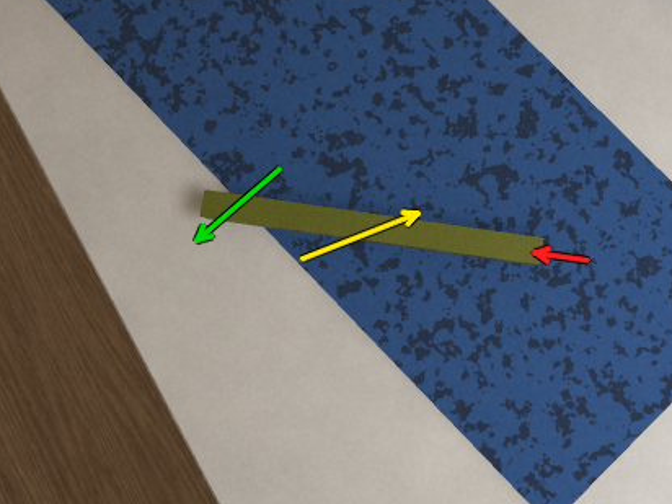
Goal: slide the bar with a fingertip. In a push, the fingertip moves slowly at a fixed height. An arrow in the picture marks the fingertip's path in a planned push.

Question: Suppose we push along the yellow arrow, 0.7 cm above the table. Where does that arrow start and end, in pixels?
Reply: From (302, 258) to (417, 213)

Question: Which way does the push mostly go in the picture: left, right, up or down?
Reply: right

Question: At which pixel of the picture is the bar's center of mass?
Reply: (372, 228)

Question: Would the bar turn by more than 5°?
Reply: No.
